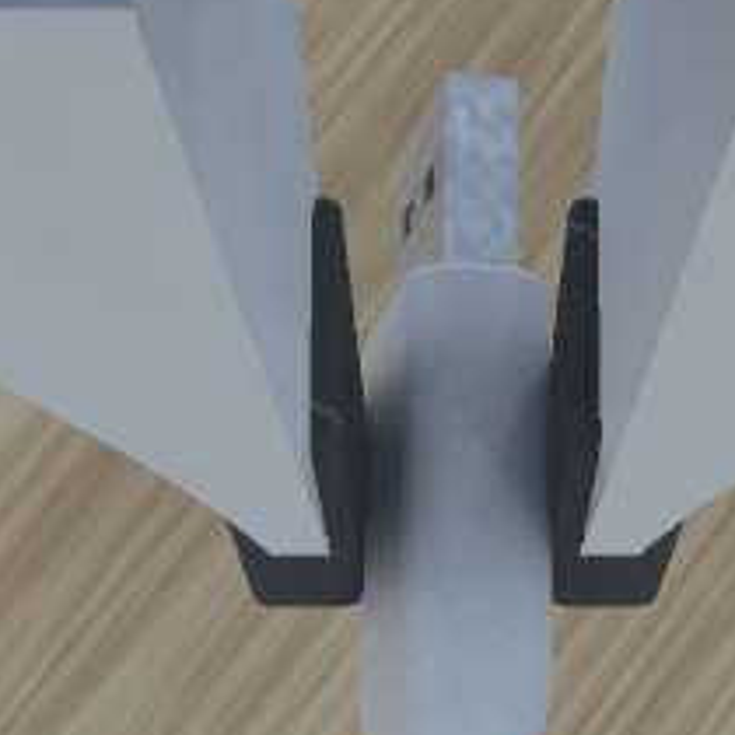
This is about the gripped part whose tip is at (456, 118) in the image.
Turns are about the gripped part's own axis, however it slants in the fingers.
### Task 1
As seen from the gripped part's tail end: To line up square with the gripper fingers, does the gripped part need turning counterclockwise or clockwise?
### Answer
counterclockwise
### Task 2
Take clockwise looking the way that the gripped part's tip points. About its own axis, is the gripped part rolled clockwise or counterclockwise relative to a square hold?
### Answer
clockwise
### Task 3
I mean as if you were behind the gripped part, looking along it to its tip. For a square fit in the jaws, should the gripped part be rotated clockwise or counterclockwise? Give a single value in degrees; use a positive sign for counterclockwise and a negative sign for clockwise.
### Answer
14
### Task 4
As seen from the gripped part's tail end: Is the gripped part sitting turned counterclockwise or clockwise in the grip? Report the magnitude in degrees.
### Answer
clockwise, 14°
